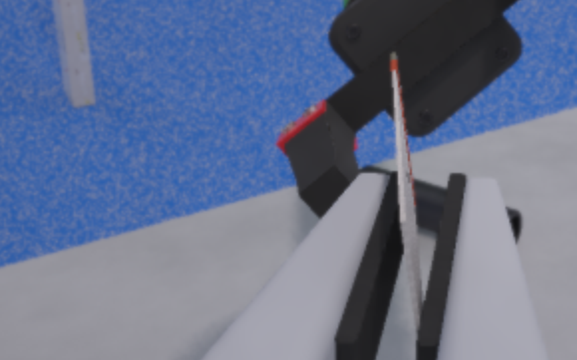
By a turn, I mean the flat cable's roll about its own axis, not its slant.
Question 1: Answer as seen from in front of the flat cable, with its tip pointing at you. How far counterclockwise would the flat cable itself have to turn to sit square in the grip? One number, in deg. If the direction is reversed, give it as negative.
8
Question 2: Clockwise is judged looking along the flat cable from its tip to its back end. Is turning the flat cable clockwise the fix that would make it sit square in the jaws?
no
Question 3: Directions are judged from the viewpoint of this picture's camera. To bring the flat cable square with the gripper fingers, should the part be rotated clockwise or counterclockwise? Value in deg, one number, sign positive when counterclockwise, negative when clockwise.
-8
